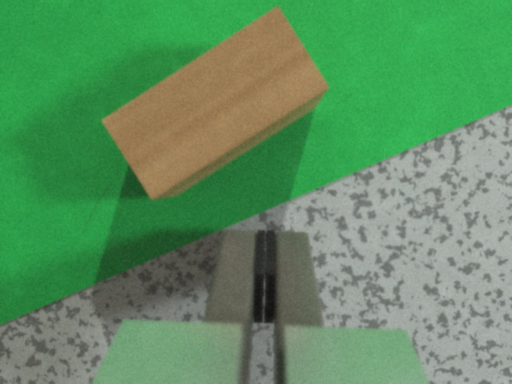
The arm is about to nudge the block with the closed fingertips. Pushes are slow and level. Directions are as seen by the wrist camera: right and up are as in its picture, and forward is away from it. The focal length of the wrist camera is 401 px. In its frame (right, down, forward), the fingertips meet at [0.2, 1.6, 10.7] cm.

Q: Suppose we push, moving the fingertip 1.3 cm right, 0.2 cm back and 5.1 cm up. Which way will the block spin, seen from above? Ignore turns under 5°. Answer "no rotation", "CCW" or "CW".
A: CCW

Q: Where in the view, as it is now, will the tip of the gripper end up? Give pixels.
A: [315, 59]

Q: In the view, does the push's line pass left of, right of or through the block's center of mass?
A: Right of it
